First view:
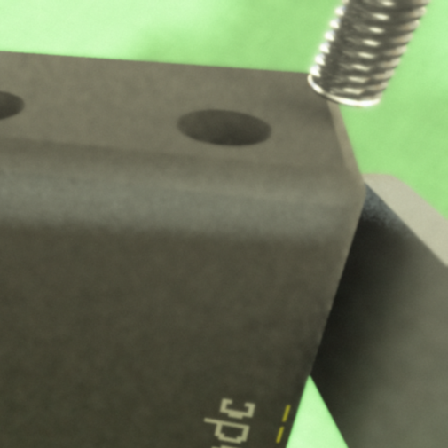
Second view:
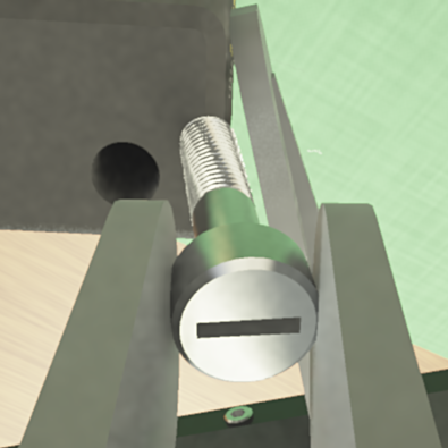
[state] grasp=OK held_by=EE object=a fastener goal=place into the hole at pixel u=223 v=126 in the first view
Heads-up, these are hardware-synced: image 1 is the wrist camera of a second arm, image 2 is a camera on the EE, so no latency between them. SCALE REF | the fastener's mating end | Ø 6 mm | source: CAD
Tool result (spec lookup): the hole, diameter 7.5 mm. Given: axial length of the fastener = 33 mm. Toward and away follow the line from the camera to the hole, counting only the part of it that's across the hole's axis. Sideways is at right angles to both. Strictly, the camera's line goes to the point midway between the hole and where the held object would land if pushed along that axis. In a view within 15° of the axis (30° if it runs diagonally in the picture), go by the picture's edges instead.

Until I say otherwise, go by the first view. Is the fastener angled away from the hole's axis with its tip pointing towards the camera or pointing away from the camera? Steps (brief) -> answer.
If it were straight, the fastener would be seen about 72° from end-on
It's seen about 67° from end-on
Its back end leans 72 - 67 = 5° towards the camera, so its tip points away from the camera
=> Away
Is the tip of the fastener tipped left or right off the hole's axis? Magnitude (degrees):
Left, 9 degrees
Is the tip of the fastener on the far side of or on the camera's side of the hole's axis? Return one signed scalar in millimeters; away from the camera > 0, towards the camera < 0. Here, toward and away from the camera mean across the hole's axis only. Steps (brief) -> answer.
The first view: tip at [342, 90], hole at [223, 126]
The second view: tip at [207, 141], hole at [125, 175]
Let g be the gap along the axis, d the offset away from the first view's camera, and s the offset to the right in the first view
s ≈ 8.3 mm
In the first view it looks 3.8 mm out along the axis: 0.93 g + 0.37 d - 0.03 s = 3.8
In the second view it looks -6.6 mm out along the axis: 0.36 g - 0.9 d - 0.25 s = -6.6
Solving: g = 2.0 mm, d = 5.8 mm
=> +5.8
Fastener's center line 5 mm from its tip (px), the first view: [370, 30]
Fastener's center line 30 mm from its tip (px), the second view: [243, 302]
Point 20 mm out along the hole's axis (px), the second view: [94, 249]
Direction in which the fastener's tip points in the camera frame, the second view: [-0.14, -0.60, 0.79]
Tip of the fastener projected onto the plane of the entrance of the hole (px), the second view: [208, 135]
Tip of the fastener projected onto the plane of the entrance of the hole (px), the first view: [336, 114]
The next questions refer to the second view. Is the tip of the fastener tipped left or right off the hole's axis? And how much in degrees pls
Left, 10 degrees
